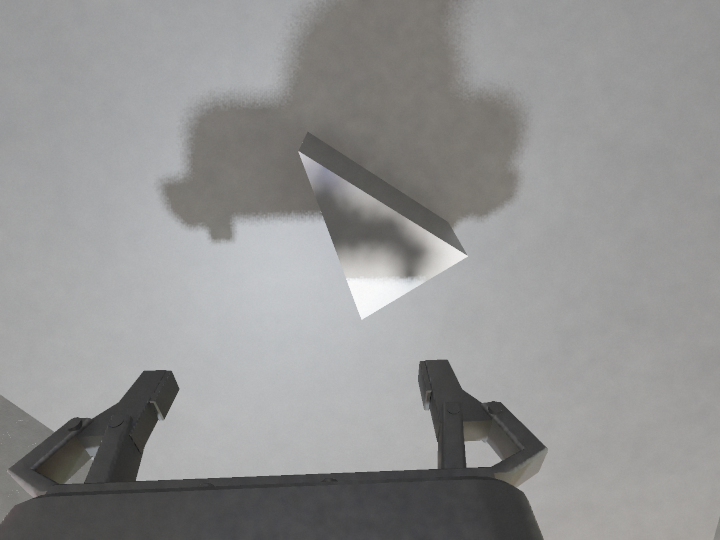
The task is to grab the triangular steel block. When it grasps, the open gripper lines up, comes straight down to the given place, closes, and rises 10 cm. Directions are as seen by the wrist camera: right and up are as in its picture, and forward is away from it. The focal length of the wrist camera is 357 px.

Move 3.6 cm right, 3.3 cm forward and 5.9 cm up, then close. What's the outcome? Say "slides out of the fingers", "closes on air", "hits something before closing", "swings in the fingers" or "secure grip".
secure grip

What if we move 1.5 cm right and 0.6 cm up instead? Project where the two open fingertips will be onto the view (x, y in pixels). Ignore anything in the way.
(211, 365) and (453, 356)

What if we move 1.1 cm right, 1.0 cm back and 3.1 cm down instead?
(192, 464) and (451, 454)

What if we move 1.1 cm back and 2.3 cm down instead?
(161, 445) and (423, 435)

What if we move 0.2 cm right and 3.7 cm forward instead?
(215, 357) and (410, 350)
